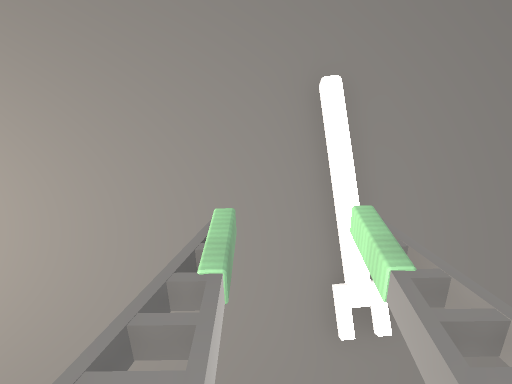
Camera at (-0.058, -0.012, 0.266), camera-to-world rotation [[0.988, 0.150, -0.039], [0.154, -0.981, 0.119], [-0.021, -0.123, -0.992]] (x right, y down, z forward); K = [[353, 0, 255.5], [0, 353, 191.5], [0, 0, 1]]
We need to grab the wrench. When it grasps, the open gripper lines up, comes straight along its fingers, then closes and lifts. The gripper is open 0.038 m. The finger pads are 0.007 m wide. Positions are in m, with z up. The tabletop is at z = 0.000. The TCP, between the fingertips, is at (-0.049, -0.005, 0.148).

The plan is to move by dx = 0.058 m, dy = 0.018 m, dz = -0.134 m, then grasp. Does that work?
No.

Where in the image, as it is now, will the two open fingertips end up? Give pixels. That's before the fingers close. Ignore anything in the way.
(335, 216) and (389, 215)

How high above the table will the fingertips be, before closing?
0.014 m

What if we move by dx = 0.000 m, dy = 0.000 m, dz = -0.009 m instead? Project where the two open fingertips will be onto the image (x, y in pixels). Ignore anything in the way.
(238, 222) and (344, 220)

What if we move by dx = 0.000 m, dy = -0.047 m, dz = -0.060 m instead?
(230, 321) and (308, 320)
